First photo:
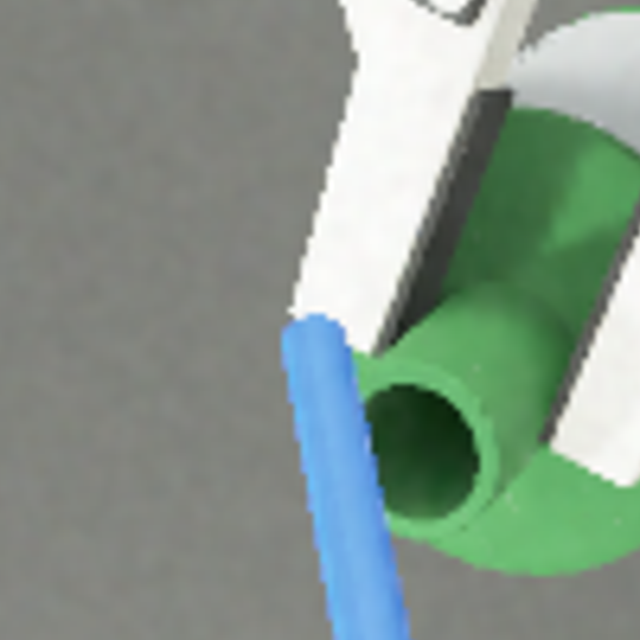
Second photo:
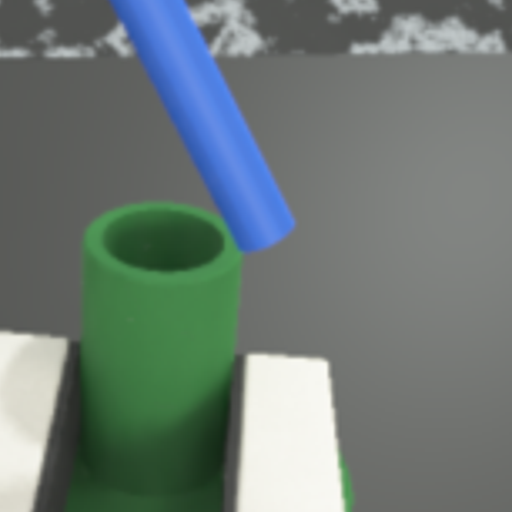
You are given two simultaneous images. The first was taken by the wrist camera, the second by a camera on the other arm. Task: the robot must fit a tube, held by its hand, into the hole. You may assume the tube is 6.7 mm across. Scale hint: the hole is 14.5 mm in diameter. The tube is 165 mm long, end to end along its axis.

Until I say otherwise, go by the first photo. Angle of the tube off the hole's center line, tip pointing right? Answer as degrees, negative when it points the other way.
-24.9

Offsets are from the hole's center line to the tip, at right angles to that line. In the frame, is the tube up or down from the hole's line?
It's up from the line in the frame.

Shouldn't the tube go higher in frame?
No

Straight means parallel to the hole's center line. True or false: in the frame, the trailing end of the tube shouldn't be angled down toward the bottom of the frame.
True
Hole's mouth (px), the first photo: (413, 453)
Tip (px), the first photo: (315, 343)
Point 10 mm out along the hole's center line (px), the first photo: (381, 485)
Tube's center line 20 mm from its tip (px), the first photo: (338, 463)
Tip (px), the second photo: (266, 235)
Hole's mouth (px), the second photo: (163, 239)
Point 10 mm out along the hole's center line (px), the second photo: (167, 163)
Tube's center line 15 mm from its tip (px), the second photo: (205, 115)
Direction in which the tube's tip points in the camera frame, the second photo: [0.44, 0.84, 0.30]
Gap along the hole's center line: 7 mm
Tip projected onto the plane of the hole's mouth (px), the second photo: (261, 287)
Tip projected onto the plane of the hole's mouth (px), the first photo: (339, 324)

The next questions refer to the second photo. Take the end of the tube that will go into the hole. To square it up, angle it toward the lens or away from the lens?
Away from the lens
